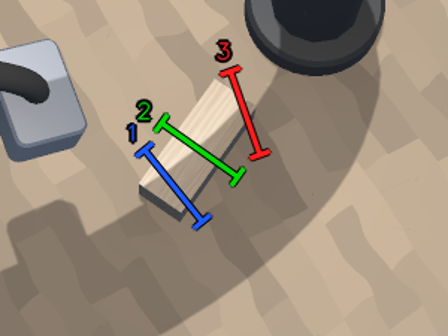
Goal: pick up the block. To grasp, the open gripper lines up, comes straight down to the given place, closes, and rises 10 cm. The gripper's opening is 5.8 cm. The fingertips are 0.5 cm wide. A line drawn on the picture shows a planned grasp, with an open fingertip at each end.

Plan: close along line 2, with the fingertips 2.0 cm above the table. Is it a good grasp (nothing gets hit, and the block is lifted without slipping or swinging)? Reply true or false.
true
